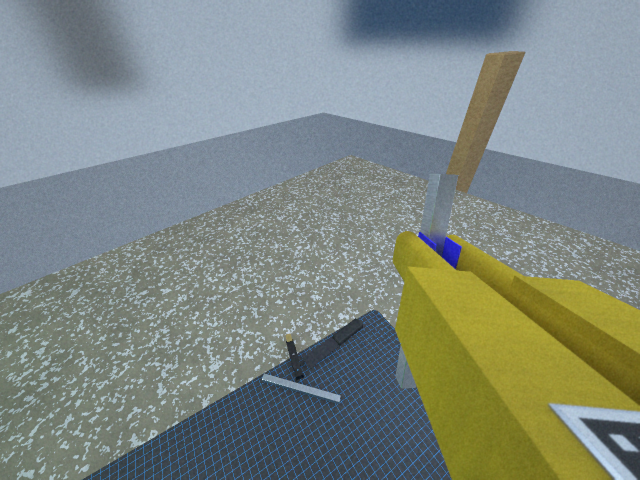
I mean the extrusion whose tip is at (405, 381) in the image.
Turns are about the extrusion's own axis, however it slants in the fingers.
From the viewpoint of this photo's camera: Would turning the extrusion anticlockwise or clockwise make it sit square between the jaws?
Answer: Clockwise
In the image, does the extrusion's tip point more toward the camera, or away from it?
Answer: Away
